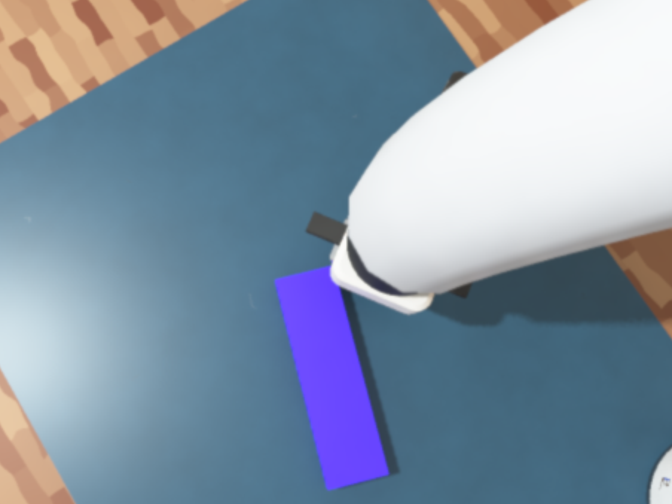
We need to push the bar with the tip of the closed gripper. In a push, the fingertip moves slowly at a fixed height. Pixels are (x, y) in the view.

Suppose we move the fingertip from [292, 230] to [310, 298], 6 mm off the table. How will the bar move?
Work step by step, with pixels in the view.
In the view, it goes mostly down.
The center of mass is at [329, 374].
The push's line passes through the center of mass.
Pushing down, through the center of mass, slides it with almost no turn.
Answer: It slides along with almost no turn.
